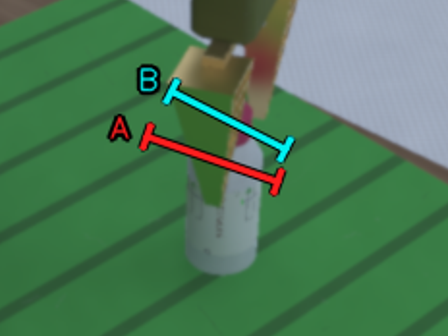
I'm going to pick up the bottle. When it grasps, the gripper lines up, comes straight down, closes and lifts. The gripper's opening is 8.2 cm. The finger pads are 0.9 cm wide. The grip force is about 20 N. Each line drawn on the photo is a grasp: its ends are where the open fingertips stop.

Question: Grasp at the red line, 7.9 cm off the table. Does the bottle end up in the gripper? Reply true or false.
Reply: false
